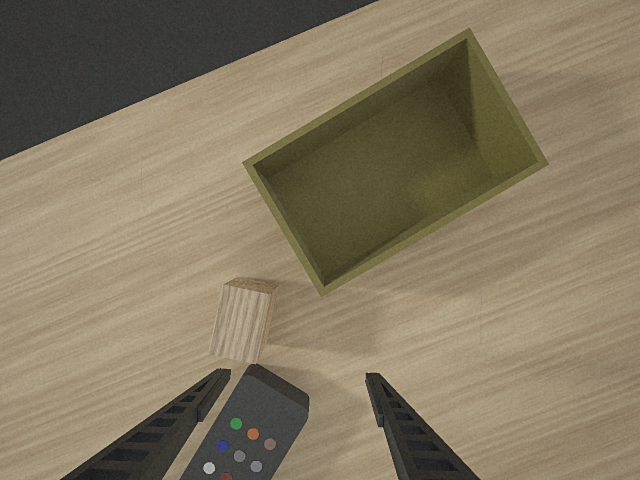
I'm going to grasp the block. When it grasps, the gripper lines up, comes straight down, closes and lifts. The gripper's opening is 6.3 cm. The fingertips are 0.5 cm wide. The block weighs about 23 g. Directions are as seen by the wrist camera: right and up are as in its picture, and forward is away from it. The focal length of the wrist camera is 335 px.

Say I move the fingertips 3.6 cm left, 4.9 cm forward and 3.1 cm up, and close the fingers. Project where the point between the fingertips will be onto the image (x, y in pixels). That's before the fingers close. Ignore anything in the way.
(244, 292)

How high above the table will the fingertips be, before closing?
1.6 cm

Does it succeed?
Yes

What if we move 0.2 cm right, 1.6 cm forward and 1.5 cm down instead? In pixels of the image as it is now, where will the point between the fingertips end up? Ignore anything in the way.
(304, 391)

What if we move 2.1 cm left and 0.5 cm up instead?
(252, 365)

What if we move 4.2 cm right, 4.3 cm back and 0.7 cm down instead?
(411, 448)

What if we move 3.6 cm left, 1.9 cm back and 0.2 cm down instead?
(207, 398)
